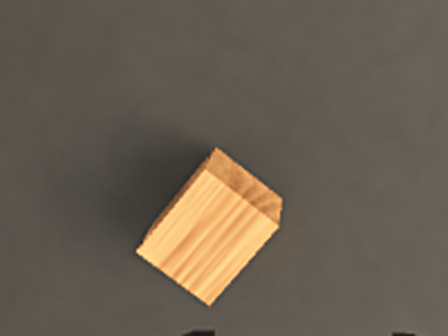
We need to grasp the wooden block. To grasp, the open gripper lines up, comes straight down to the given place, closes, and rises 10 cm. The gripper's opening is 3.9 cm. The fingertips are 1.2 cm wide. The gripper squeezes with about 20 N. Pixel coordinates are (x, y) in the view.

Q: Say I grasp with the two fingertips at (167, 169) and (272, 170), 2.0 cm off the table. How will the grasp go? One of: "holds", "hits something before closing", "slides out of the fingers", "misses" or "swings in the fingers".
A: slides out of the fingers
